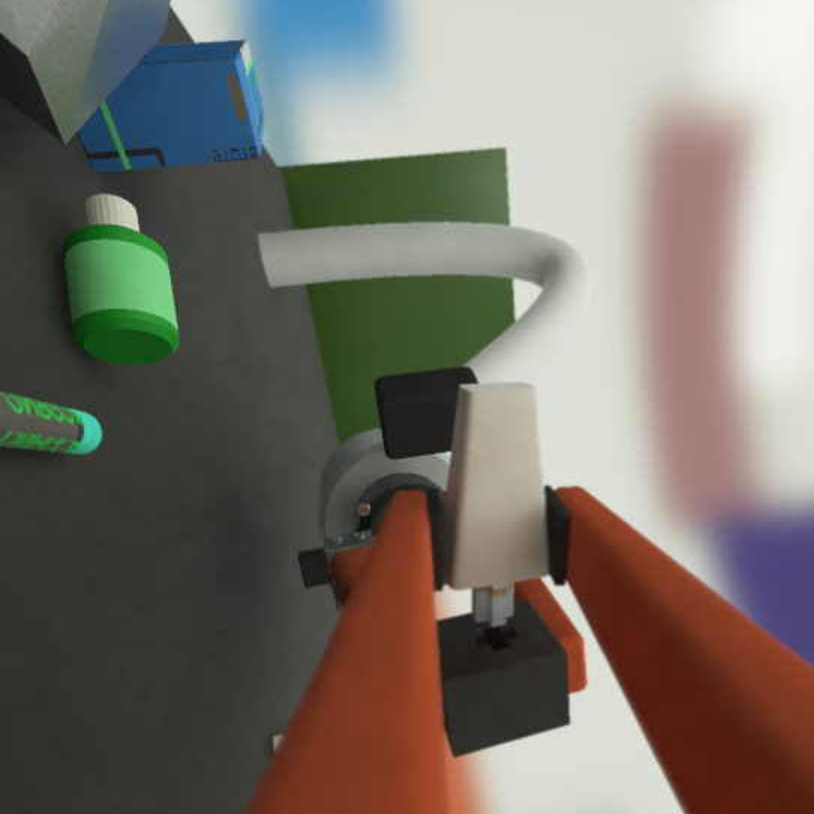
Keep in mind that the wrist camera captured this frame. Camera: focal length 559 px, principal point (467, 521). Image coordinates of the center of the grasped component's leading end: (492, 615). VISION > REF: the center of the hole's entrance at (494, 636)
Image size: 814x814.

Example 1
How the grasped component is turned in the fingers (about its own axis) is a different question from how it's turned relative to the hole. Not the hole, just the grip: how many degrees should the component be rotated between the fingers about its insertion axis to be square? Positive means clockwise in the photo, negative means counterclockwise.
12.8°

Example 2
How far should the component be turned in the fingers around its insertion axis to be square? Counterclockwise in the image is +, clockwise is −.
-12.8°

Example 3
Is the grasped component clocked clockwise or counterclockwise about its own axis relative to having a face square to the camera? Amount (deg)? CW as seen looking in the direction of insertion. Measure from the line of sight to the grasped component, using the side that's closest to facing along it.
counterclockwise, 21.0 deg

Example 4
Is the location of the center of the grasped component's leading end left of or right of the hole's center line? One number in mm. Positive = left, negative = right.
+0.1
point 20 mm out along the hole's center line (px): (485, 548)
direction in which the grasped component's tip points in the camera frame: [0.00, 0.92, 0.39]
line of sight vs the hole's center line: 55.6 deg
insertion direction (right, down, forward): [0.10, 0.92, 0.38]
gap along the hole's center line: 5.1 mm
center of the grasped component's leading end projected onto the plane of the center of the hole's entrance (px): (494, 636)
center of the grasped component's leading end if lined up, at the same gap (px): (492, 615)
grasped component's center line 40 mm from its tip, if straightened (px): (472, 417)
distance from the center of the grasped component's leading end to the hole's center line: 0.1 mm
